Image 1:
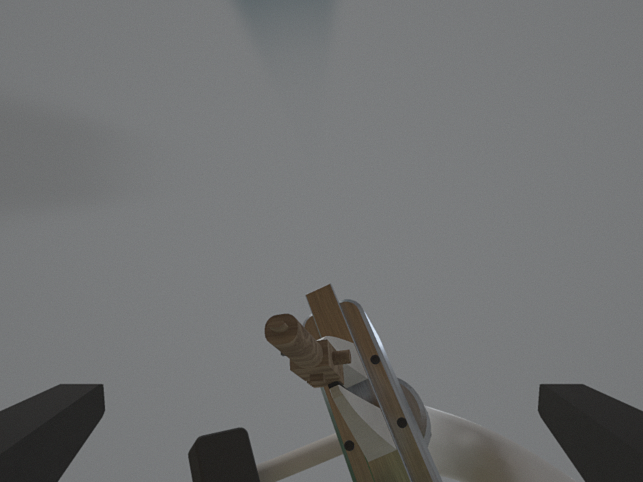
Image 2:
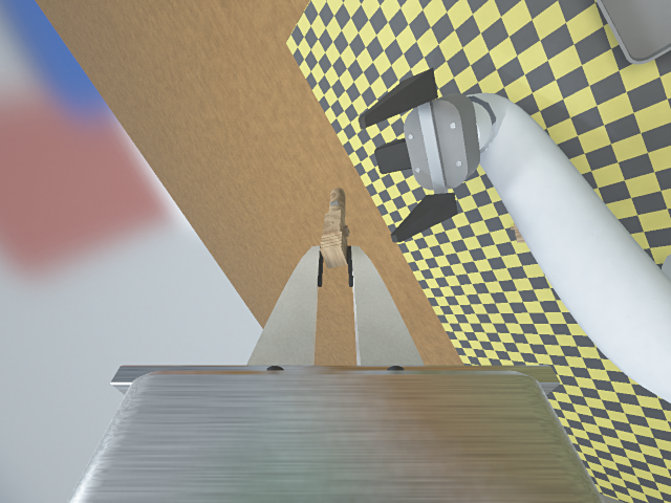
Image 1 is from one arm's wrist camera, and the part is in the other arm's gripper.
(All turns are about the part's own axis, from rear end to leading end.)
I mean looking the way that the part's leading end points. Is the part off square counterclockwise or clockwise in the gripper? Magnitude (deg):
counterclockwise, 17°
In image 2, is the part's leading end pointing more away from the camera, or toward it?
away
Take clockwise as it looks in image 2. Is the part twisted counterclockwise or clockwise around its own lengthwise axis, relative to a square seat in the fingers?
counterclockwise
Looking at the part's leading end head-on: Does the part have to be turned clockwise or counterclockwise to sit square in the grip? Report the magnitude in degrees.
counterclockwise, 17°
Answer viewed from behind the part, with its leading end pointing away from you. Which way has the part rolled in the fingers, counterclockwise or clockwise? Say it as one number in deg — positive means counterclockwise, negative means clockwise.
17
